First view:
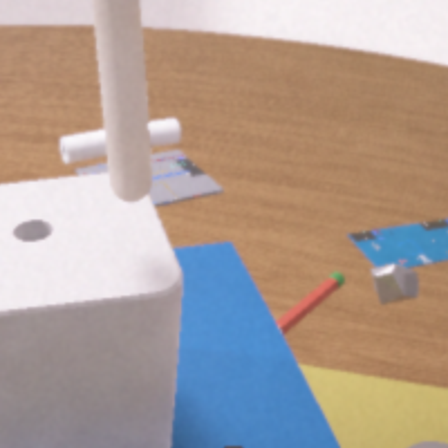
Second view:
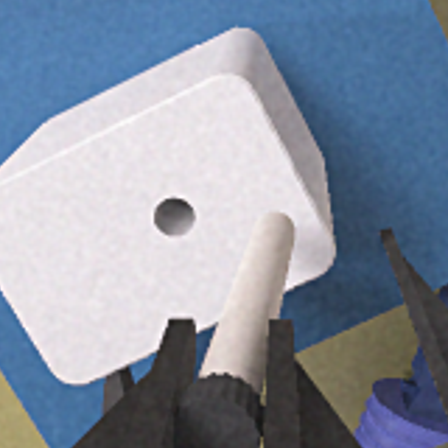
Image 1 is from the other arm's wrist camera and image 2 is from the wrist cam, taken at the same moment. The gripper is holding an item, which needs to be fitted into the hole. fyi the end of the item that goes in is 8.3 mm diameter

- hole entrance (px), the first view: [33, 230]
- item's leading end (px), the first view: [132, 200]
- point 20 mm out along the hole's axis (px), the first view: [22, 144]
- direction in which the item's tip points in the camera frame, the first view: [0.10, 0.86, 0.51]
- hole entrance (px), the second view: [174, 217]
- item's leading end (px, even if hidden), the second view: [276, 226]
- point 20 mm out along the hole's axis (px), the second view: [160, 259]
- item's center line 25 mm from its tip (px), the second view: [262, 273]
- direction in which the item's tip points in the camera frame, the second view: [0.07, -0.12, 0.99]
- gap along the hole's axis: 9 mm
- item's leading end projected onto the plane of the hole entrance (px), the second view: [276, 208]
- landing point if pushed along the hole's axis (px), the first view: [132, 240]
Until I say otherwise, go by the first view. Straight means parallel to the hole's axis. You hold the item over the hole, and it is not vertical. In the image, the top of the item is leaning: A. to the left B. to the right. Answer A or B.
A
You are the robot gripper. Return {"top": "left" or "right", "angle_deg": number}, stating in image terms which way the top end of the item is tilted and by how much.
{"top": "left", "angle_deg": 2.4}
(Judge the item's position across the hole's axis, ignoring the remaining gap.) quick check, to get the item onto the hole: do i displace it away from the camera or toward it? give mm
away from the camera, 6 mm
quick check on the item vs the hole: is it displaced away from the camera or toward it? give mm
toward the camera, 6 mm
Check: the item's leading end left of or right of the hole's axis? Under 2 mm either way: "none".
right
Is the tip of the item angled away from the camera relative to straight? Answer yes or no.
no
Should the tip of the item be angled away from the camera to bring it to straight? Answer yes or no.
yes
